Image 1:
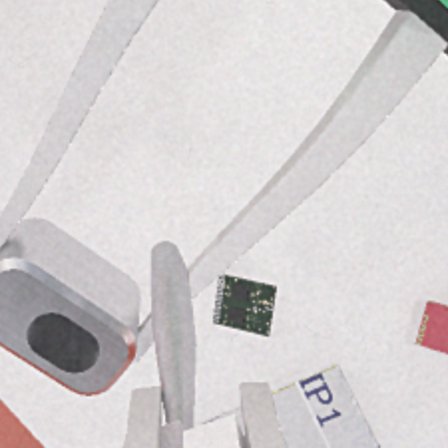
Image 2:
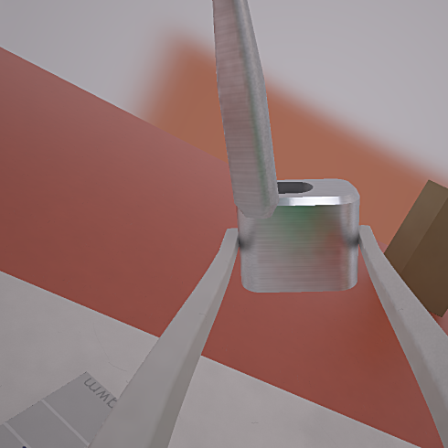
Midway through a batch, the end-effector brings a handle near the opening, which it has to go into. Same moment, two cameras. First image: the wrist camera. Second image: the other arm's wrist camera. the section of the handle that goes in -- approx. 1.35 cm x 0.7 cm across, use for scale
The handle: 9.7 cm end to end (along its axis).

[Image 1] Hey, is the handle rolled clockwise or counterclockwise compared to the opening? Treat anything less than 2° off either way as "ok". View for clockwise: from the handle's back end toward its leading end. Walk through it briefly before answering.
Across its leading end, its midline runs from (161, 260) to (177, 255)
Matched to the opening, that would run from (164, 264) to (174, 251)
So it's rolled about 31° clockwise
So: Clockwise

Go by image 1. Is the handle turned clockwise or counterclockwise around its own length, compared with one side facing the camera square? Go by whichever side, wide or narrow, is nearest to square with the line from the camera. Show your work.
Across its leading end, its midline runs from (161, 260) to (177, 255)
Square to the camera, that would run from (161, 258) to (178, 257)
So it's rolled about 19° counterclockwise
So: Counterclockwise

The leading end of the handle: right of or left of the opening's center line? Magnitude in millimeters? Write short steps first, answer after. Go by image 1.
Leading end at (169, 258), opening at (63, 343)
Gap along the axis ≈ 4.4 mm
Pushed straight in, it lands at (169, 251)
Its miss has a component of 90.8 px right
Scale that way ≈ 3.9 px/mm
Offset = 90.8 / 3.9 = 23.3 mm
So: 23.3 mm right

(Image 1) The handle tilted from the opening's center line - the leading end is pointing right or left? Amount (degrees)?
2° left

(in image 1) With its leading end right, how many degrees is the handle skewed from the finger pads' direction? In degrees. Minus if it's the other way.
-2

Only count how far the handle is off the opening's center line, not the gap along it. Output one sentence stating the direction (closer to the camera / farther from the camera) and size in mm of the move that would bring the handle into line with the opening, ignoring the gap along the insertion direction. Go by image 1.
Move it 29.9 mm farther from the camera.

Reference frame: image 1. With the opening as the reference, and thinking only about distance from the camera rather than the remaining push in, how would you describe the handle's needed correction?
Further from the camera

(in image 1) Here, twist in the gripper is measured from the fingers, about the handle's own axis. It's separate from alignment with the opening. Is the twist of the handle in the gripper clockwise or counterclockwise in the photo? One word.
counterclockwise

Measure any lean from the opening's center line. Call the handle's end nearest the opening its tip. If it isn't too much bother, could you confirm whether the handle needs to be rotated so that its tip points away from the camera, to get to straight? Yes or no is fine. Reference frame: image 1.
Yes

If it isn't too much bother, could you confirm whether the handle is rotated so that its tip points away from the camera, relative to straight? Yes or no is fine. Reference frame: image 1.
No
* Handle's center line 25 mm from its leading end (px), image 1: (172, 308)
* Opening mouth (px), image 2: (286, 187)
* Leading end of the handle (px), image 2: (258, 215)
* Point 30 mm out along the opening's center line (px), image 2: (283, 106)
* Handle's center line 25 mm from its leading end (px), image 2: (246, 124)
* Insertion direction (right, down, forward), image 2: [0.03, 0.96, 0.28]
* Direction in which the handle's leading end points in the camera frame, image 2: [0.11, 0.97, 0.21]
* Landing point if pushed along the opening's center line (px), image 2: (259, 230)

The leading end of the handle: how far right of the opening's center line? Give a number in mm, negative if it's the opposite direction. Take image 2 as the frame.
-9.2

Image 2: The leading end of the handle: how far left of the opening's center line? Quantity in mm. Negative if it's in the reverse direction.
+9.2

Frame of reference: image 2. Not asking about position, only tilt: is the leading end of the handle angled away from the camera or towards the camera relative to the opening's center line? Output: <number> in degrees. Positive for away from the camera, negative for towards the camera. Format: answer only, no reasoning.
-4

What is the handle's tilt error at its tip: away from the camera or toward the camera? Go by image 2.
The tip is off by 4° toward the camera.
